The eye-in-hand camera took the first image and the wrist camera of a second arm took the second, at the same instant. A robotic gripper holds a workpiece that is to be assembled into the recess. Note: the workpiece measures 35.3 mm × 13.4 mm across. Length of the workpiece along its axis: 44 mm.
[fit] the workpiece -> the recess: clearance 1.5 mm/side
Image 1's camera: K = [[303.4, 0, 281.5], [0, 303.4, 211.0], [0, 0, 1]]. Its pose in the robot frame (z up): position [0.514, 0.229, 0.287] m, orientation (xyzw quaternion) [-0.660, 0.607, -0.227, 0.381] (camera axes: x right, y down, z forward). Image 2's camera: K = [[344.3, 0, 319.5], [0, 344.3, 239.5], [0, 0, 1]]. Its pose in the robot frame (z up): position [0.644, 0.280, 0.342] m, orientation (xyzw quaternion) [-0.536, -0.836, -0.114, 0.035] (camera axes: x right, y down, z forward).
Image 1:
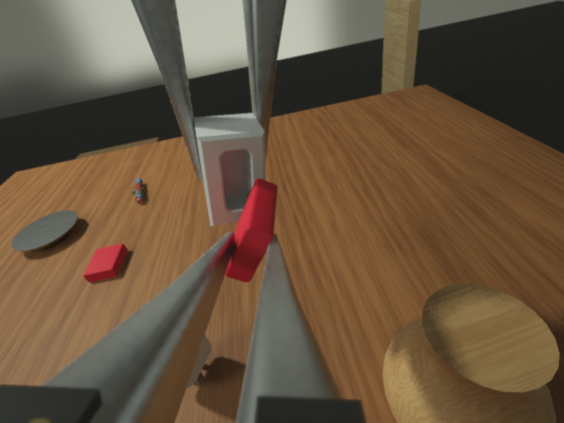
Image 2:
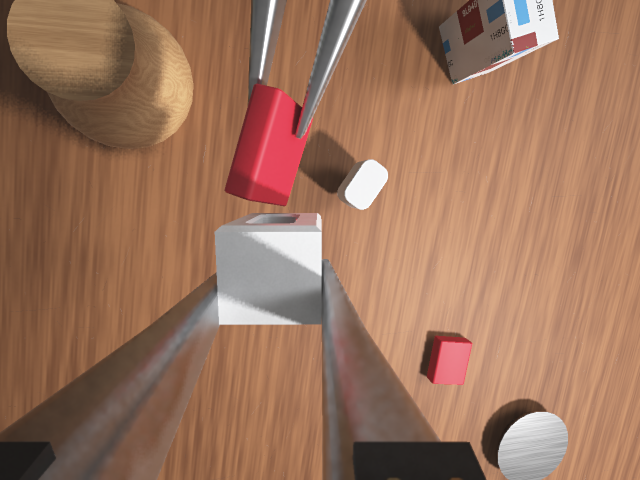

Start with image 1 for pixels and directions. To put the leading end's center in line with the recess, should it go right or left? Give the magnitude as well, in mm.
6.3 mm left

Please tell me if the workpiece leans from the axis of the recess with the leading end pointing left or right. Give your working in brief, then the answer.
Leading end at [257, 204]
30 mm back along its center line: [251, 238]
If it were straight, that would be at [269, 236]
The difference has a component of 17.9 px left
At about 1.98 px/mm, that's 17.9 / 1.98 = 9.0 mm
Its rear end leans asin(9.0 / 30) = 17° that way, so its leading end points right
Answer: right

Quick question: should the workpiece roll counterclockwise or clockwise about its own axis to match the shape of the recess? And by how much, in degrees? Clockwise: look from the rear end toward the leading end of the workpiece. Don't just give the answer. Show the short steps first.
Across its leading end, its midline runs from [247, 201] to [266, 208]
Matched to the recess, that would run from [247, 204] to [267, 204]
So it's rolled about 22° clockwise
Answer: 22° counterclockwise

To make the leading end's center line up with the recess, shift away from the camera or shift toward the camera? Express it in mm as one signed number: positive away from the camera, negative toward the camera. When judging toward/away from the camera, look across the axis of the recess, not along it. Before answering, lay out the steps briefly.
Image 1: leading end at [257, 204], recess at [237, 182]
Image 2: leading end at [257, 199], recess at [275, 218]
Let g be the gap along the axis, d the offset away from image 1's camera, and s the offset to the right in image 1
s ≈ 6.3 mm
In image 1 it looks 15.6 mm out along the axis: 0.5 g + 0.87 d - 0.03 s = 15.6
In image 2 it looks 8.2 mm out along the axis: 1.0 g + 0.09 d - 0.01 s = 8.2
Solving: g = 7.0 mm, d = 14.1 mm
Answer: -14.1

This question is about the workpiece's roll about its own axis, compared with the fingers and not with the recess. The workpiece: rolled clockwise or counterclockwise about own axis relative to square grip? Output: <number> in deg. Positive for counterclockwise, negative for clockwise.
-22
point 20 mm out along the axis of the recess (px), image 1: [243, 200]
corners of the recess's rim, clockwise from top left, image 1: [219, 153], [250, 150], [253, 208], [226, 212]
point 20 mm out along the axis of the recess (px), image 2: [274, 168]
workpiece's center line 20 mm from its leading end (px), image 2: [270, 156]
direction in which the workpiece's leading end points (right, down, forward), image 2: [-0.31, 0.94, 0.13]
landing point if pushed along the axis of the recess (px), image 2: [258, 215]
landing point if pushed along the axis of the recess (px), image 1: [254, 198]

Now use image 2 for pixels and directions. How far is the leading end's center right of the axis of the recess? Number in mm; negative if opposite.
-7.5
